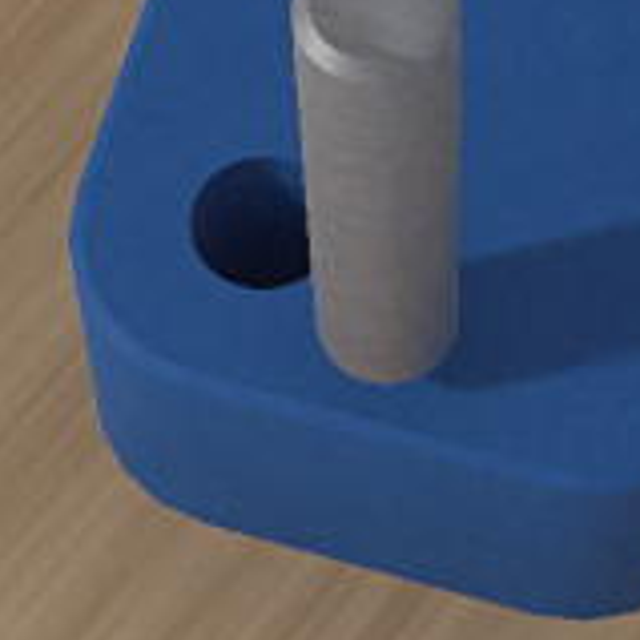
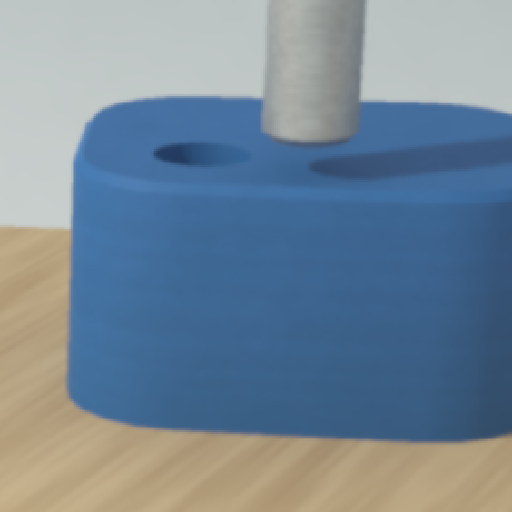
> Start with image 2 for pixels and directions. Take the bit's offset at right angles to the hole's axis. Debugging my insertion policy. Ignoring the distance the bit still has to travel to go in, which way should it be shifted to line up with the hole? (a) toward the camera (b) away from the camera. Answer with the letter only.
b

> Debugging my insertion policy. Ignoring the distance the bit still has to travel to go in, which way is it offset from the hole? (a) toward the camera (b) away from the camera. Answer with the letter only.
a

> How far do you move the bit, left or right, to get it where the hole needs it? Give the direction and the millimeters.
9.1 mm left

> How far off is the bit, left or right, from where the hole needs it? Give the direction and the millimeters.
9.1 mm right

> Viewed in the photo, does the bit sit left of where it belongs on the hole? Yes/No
No
